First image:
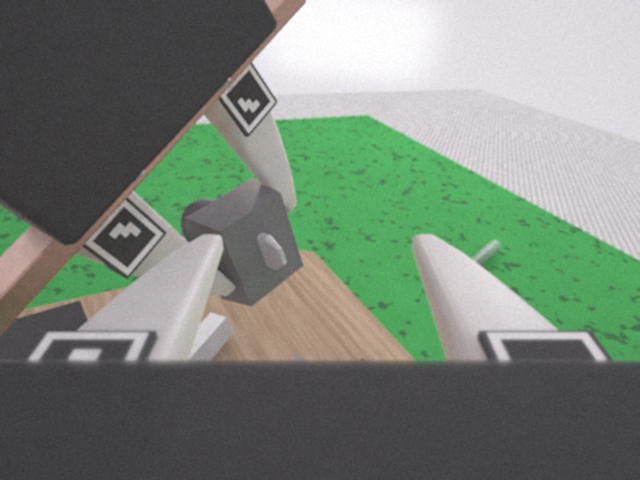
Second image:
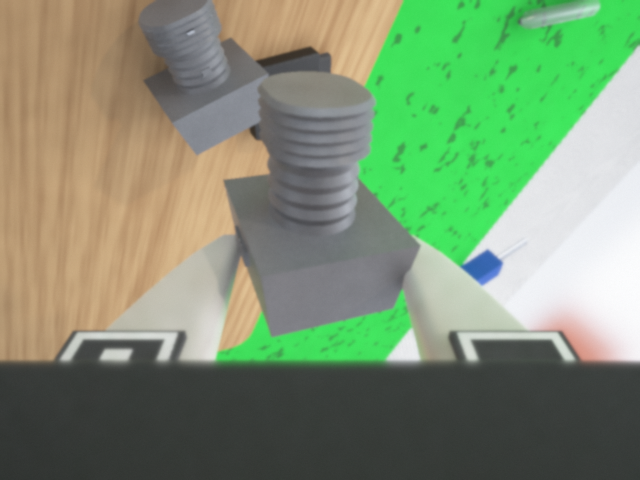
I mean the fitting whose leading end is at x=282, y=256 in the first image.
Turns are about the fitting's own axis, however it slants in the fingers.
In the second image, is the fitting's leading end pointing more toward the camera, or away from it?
away
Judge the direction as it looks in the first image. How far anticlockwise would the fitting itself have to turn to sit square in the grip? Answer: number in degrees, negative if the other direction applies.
20
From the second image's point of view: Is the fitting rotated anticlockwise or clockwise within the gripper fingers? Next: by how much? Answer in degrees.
anticlockwise, 20°
